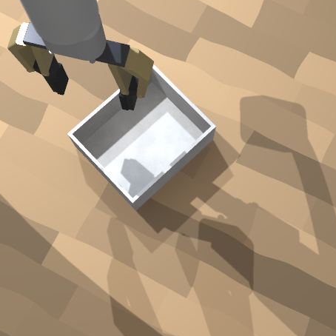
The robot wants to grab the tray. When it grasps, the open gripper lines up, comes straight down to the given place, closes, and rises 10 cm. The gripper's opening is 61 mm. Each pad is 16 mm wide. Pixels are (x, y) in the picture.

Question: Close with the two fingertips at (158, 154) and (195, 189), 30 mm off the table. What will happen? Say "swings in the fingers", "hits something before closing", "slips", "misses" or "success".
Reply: success
